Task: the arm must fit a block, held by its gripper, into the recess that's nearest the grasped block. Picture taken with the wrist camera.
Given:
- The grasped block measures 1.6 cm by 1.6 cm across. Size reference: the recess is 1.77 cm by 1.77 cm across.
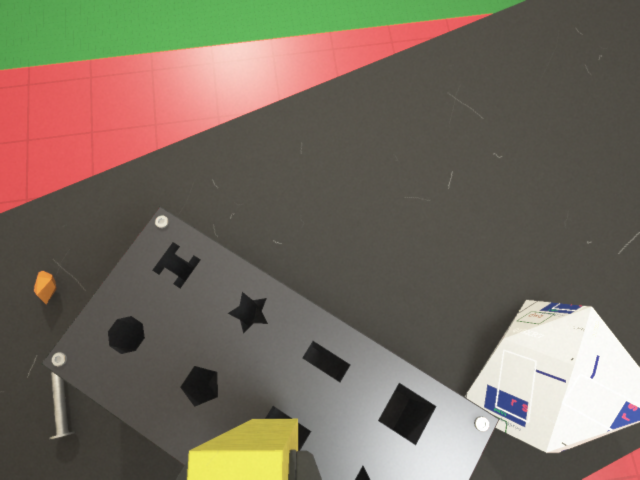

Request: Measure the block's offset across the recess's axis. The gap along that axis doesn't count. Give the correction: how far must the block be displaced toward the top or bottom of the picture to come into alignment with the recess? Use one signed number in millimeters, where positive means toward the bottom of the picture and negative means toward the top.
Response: +0.9 mm

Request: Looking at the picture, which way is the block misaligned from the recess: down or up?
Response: Up

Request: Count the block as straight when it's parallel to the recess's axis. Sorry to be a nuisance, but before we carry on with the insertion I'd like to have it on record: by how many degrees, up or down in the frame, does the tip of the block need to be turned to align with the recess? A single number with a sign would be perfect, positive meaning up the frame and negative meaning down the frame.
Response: +2°

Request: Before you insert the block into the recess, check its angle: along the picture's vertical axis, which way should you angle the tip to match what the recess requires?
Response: Up

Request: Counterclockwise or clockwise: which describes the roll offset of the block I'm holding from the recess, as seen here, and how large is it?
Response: Counterclockwise, 32°.
